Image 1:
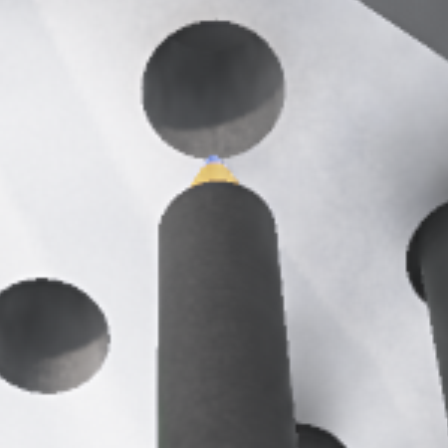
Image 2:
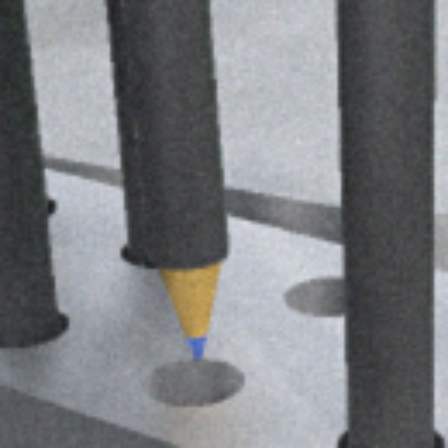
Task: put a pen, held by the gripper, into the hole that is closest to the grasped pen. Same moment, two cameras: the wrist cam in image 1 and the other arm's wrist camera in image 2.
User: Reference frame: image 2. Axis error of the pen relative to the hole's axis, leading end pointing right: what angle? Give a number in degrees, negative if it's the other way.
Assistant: 1
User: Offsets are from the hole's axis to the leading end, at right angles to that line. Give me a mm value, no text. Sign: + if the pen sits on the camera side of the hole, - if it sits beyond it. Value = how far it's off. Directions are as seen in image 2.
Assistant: -6.6
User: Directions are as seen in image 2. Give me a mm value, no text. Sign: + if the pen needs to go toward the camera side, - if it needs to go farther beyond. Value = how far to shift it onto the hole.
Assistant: 6.6
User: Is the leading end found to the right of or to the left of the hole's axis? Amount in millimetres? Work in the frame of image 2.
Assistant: 0.8 mm right
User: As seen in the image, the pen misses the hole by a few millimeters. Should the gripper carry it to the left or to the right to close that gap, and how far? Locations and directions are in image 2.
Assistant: To the left, 0.8 mm
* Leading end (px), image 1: [213, 160]
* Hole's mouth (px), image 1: [213, 91]
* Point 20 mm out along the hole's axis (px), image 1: [214, 189]
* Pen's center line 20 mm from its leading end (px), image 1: [218, 263]
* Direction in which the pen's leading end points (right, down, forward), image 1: [0.01, -0.67, 0.74]
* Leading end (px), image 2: [198, 357]
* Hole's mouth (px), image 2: [194, 382]
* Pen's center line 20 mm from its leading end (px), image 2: [185, 218]
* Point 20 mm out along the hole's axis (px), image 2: [183, 240]
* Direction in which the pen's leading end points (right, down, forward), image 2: [0.03, 0.87, 0.50]
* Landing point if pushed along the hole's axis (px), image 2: [198, 358]
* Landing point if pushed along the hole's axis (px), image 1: [213, 159]
